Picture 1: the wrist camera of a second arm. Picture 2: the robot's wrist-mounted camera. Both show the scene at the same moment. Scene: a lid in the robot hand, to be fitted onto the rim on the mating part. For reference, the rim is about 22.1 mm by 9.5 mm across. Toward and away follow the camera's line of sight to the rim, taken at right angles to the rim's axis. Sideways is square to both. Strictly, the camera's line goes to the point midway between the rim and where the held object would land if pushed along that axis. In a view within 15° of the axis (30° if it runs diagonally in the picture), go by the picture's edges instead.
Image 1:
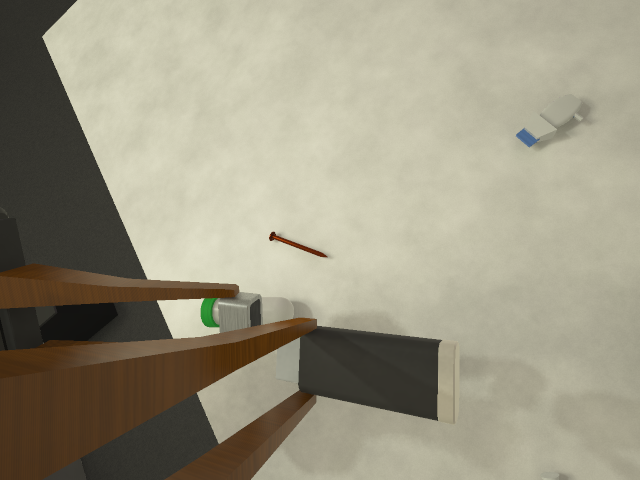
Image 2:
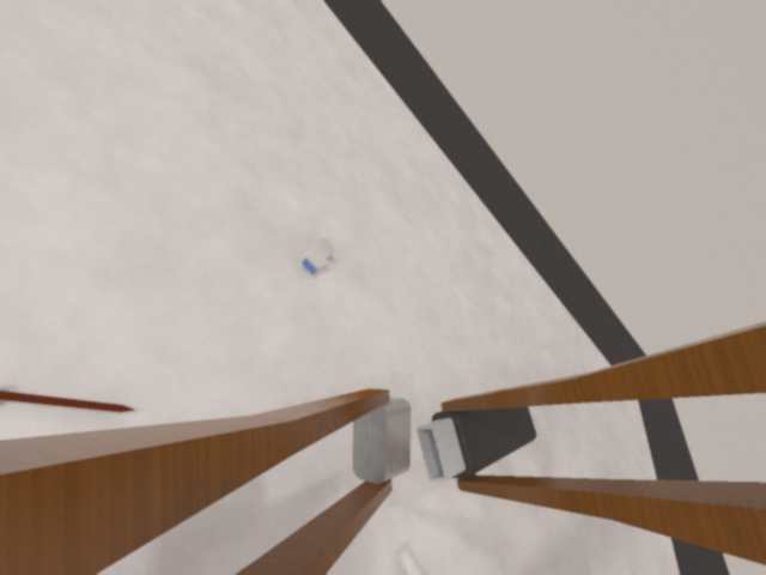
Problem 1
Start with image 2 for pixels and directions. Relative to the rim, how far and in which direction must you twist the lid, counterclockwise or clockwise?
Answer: Twist it 17° counterclockwise.
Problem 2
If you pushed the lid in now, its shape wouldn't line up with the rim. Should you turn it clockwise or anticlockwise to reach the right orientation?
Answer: Turn it anticlockwise.
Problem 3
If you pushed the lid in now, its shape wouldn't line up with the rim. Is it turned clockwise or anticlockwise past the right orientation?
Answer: It's turned clockwise past it.
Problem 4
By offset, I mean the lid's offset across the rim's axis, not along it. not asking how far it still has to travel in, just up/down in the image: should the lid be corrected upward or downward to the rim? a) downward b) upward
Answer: a
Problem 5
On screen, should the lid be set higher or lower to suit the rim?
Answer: lower
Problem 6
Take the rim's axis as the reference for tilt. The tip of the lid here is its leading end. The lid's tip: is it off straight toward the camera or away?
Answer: Away, by 10°.
